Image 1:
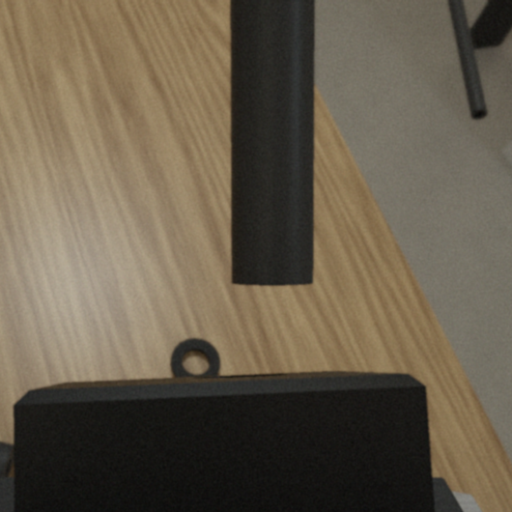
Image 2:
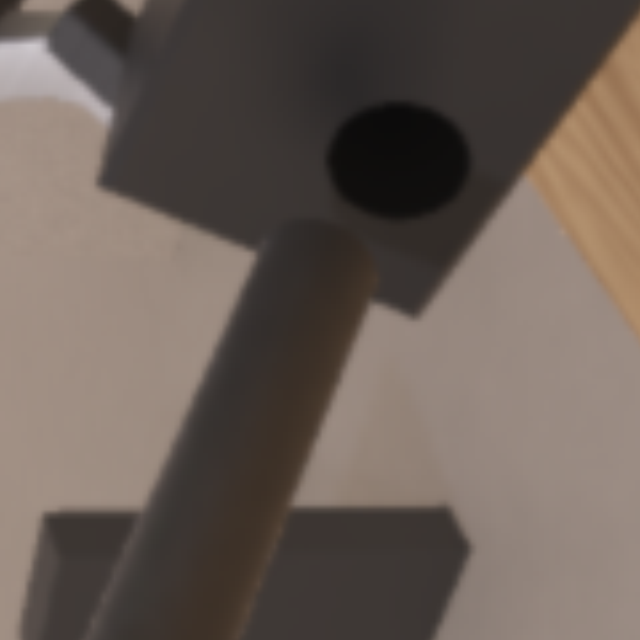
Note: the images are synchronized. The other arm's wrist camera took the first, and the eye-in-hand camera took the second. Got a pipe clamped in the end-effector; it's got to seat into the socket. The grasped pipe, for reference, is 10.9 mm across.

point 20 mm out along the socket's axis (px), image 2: (378, 324)
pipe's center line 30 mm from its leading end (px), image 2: (215, 512)
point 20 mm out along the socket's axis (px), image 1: (234, 231)
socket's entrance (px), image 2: (398, 162)

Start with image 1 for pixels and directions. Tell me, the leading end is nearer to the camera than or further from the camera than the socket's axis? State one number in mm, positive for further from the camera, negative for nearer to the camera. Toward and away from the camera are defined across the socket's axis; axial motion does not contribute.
-4.0

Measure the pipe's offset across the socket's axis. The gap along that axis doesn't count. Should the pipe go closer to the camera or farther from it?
Farther
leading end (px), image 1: (272, 283)
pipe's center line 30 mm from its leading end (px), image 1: (272, 51)

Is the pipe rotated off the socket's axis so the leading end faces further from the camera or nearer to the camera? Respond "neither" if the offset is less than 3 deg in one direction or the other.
further

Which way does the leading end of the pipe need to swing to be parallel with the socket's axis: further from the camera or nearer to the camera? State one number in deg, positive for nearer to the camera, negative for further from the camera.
+10

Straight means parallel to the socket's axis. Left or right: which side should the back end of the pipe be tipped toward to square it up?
Left
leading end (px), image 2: (317, 271)
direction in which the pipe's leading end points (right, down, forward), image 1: [0.01, 1.00, 0.07]
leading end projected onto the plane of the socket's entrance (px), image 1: (276, 375)
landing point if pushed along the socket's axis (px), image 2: (330, 176)

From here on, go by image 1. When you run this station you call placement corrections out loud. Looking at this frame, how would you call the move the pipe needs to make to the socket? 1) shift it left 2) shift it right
1

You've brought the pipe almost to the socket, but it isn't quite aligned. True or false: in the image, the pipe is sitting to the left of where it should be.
False
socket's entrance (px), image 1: (240, 376)

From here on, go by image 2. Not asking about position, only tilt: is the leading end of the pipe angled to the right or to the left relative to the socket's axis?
right

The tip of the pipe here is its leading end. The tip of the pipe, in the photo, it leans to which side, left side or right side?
right
